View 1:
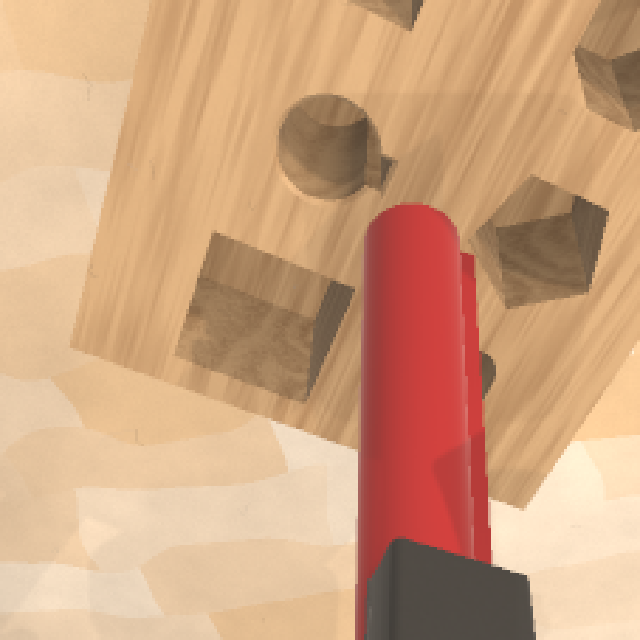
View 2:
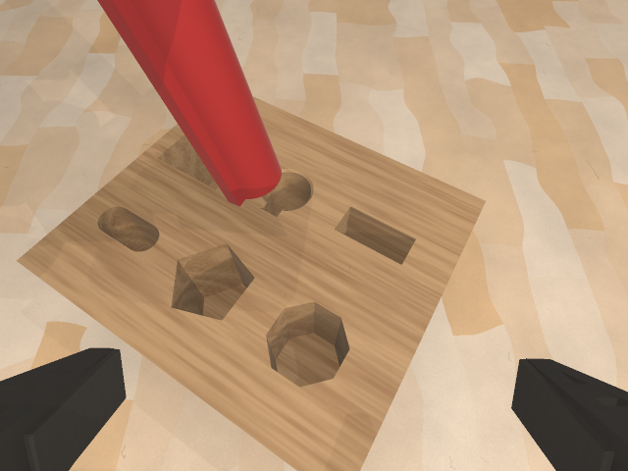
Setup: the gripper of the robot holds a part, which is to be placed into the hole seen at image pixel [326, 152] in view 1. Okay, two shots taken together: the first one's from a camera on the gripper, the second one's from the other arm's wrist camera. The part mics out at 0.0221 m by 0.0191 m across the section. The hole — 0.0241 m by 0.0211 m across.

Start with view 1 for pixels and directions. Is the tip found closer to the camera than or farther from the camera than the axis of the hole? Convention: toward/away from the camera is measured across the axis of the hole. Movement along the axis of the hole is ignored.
farther
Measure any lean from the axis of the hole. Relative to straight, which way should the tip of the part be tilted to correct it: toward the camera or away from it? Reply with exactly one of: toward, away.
away
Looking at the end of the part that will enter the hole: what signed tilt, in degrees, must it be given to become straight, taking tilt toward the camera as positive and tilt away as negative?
-12°
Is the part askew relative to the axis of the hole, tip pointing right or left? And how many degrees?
left, 1°
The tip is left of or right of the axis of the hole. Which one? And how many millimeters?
right, 18.1 mm
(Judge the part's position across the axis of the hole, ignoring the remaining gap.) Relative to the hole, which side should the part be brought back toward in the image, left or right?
Left
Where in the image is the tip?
x=411, y=243
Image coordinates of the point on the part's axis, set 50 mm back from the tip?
x=413, y=431
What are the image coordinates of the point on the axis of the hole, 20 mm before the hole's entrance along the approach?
x=322, y=194
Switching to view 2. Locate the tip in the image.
x=255, y=178
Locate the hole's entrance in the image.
x=287, y=189
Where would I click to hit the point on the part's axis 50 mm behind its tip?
x=185, y=37
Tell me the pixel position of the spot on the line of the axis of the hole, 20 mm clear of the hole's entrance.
x=284, y=157
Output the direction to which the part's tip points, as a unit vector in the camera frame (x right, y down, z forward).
[0.18, 0.52, 0.84]
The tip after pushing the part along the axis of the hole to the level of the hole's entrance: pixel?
x=264, y=220
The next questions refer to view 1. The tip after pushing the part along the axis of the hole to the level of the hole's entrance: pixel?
x=410, y=183
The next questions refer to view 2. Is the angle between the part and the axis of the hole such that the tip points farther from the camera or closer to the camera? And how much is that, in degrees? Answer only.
closer, 3°
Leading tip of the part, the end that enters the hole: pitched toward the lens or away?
Toward the lens
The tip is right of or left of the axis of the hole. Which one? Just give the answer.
left
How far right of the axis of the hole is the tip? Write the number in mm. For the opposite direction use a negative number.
-11.5
